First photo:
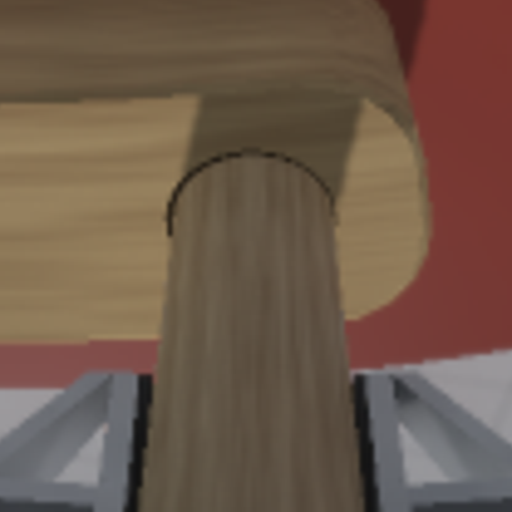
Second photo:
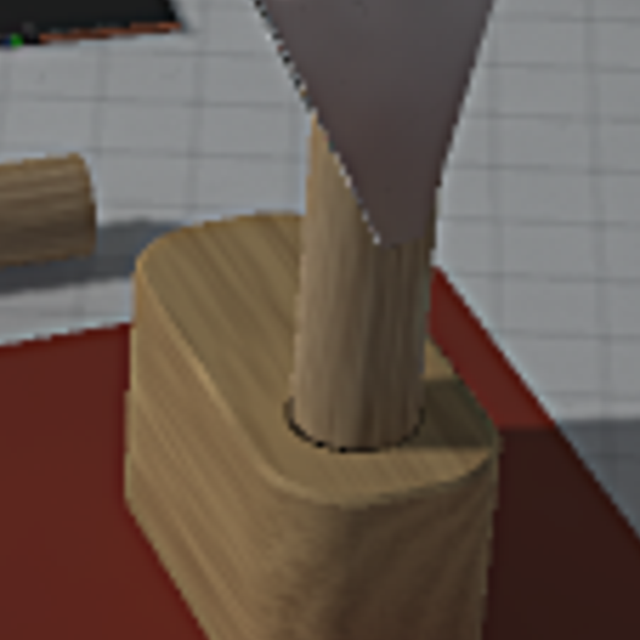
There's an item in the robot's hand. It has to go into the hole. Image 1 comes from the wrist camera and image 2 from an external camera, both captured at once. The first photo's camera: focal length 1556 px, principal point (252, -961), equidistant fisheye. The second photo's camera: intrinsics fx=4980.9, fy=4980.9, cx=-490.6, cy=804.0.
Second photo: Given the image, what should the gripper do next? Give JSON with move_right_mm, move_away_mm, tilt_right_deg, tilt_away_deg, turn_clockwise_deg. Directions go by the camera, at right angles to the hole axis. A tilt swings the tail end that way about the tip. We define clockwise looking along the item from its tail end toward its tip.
{"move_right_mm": -0.1, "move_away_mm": 0.2, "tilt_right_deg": 0, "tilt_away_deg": 0, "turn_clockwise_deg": 0}
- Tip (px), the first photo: (253, 220)
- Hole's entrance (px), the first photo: (251, 220)
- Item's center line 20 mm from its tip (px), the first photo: (252, 350)
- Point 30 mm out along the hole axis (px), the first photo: (250, 431)
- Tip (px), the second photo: (354, 413)
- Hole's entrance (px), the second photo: (353, 413)
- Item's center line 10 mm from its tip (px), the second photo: (361, 325)
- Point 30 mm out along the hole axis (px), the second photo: (375, 145)
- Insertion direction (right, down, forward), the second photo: [0.04, 0.78, 0.63]
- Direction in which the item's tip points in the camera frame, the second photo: [0.04, 0.78, 0.63]
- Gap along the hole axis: 0.2 mm
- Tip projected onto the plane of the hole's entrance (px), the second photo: (354, 414)
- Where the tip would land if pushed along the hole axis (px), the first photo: (253, 219)
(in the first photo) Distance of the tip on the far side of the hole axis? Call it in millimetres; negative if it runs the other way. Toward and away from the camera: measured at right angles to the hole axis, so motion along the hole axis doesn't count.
-0.1
